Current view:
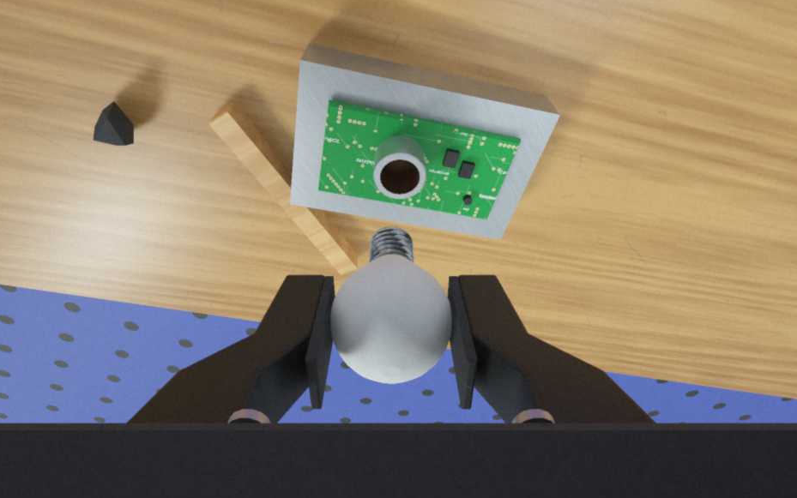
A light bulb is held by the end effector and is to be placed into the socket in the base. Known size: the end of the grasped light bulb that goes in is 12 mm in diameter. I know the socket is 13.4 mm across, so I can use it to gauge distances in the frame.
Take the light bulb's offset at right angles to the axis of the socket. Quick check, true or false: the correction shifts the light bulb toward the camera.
True
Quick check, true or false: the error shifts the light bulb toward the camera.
False
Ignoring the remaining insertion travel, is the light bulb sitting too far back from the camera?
Yes.
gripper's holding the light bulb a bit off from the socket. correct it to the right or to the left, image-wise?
to the right
